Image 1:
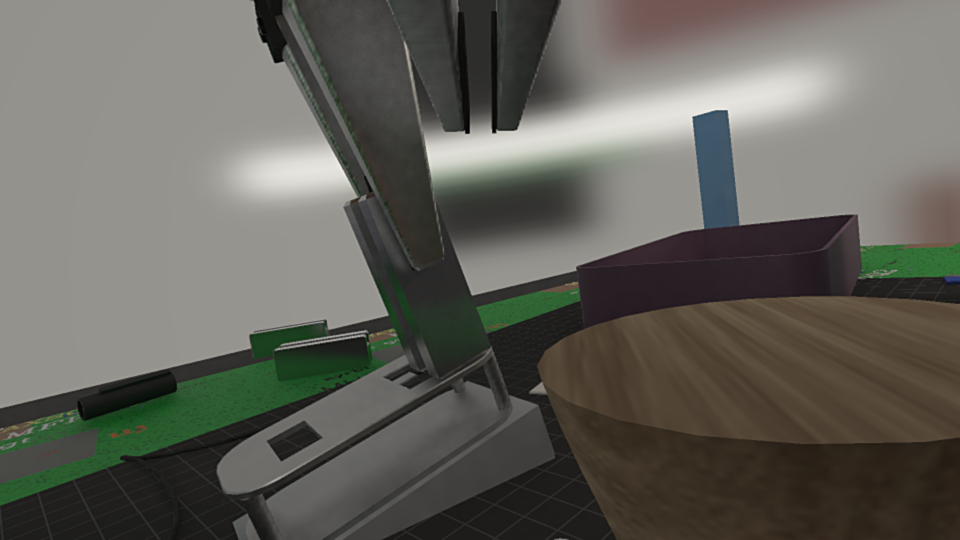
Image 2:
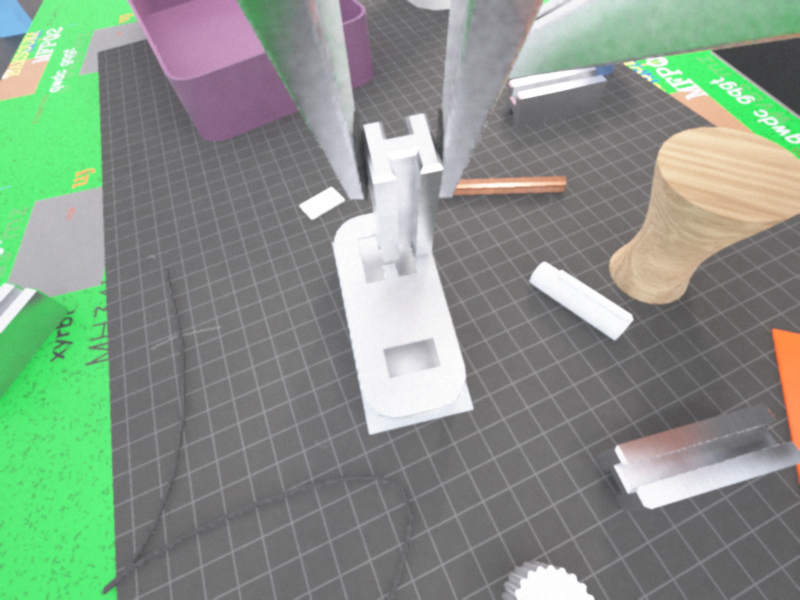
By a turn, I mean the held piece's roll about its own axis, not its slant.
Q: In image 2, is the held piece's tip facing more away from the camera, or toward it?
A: Away
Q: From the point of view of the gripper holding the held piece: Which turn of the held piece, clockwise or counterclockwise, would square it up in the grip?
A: Clockwise
